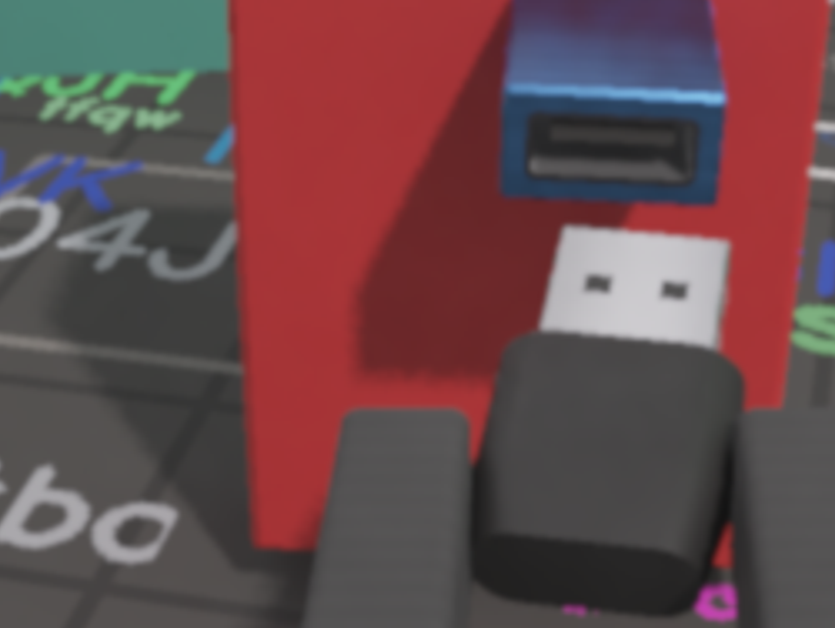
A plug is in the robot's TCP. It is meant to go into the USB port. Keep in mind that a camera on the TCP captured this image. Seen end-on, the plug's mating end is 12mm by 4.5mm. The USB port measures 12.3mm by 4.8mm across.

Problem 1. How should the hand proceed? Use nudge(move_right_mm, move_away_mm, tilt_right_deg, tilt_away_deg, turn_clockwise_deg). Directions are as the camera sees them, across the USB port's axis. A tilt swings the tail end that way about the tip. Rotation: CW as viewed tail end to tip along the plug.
nudge(-2.3, -2.3, 9, -14, 3)
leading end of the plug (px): [646, 255]
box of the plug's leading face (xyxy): [563, 225, 730, 285]
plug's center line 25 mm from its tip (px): [595, 522]
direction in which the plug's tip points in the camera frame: [0.15, -0.77, 0.62]
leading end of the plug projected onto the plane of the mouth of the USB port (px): [642, 174]
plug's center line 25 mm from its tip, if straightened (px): [657, 450]
